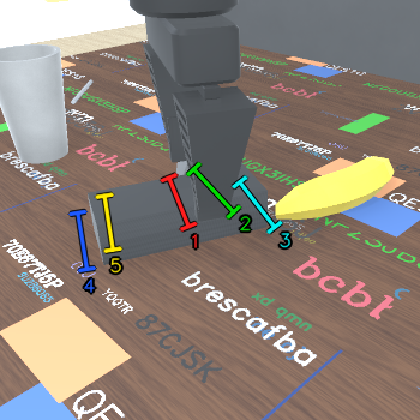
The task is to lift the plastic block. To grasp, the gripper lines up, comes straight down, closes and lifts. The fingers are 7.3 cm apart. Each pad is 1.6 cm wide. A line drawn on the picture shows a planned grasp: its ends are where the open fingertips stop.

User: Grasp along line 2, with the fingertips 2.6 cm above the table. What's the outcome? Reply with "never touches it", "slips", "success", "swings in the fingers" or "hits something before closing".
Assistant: success
